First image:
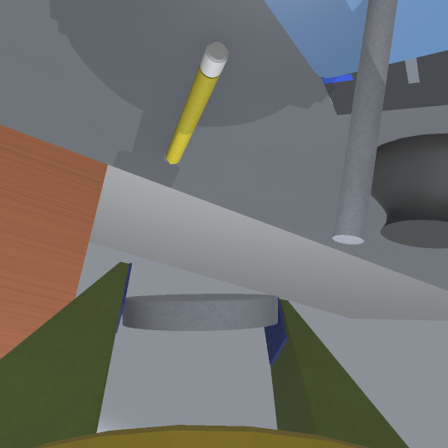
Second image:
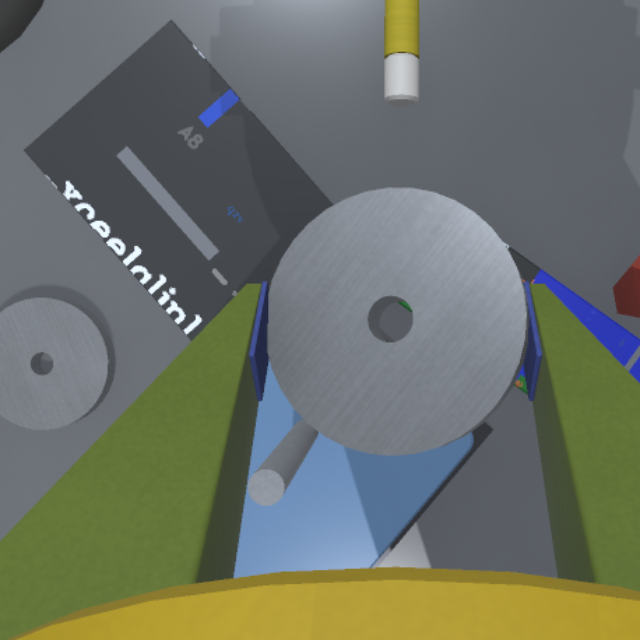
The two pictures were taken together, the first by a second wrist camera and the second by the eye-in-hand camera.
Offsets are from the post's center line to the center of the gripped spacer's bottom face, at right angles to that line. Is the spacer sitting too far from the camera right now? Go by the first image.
Yes
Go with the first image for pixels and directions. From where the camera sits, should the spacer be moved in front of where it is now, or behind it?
in front
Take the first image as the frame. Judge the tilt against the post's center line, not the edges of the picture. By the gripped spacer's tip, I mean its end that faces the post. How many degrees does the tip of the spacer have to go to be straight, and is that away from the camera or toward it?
11°, away from the camera
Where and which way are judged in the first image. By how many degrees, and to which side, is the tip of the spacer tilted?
11° to the left
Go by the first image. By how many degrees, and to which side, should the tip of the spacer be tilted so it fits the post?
11° to the right
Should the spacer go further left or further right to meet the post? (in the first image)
right
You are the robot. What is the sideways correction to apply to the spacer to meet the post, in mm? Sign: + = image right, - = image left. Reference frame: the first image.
+30 mm
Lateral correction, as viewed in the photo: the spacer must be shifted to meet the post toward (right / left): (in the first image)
Right
